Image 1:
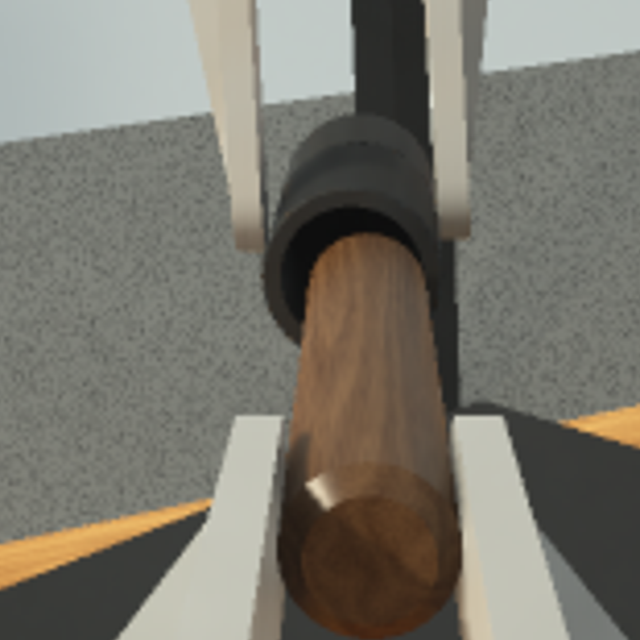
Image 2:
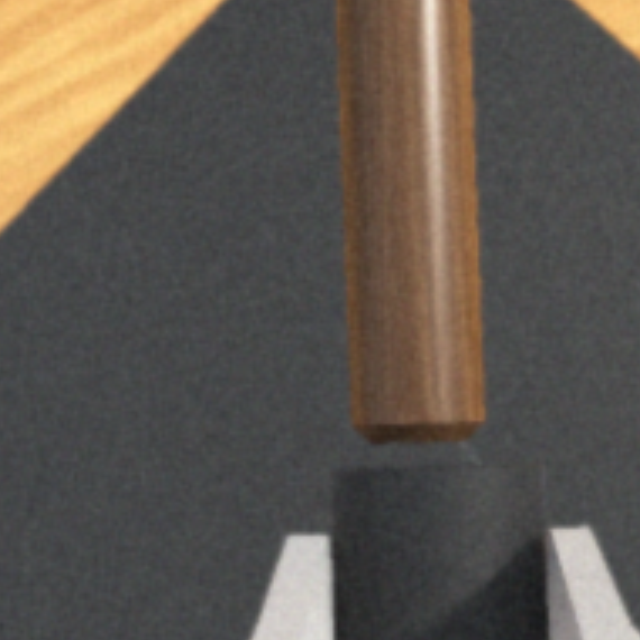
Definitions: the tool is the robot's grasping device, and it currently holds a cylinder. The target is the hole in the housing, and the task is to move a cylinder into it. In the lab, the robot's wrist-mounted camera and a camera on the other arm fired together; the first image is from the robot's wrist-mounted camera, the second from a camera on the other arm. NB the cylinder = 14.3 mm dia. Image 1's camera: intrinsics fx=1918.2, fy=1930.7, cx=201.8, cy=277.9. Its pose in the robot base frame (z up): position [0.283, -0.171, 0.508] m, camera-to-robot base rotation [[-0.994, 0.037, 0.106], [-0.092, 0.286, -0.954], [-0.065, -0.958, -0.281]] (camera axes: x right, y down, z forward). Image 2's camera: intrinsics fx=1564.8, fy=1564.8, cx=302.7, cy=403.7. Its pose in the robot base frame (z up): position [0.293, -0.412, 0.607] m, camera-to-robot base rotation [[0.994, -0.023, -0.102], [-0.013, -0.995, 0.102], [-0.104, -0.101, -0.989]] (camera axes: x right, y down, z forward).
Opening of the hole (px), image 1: x=351, y=276
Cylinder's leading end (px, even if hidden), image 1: x=367, y=287
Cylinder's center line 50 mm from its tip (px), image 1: x=368, y=397
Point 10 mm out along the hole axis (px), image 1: x=349, y=296
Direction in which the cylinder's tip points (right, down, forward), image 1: [0.08, -0.21, 0.97]
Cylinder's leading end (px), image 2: x=418, y=442
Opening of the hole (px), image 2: x=437, y=465
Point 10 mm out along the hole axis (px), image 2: x=434, y=372
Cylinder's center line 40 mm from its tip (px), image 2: x=404, y=73
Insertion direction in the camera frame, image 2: [0.02, 1.00, -0.04]
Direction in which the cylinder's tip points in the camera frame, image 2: [0.04, 1.00, -0.03]
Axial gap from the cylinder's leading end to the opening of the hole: 2.5 mm
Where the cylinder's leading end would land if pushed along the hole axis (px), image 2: x=419, y=466
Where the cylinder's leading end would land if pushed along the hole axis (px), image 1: x=367, y=282
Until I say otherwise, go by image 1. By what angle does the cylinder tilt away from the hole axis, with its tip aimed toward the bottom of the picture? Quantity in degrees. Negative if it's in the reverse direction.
1.1
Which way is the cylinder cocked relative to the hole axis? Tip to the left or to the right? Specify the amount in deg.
Left, 0.8 deg
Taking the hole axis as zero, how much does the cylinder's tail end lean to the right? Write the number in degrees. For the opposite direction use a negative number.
0.8
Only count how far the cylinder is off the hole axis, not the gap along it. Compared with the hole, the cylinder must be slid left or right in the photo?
Left
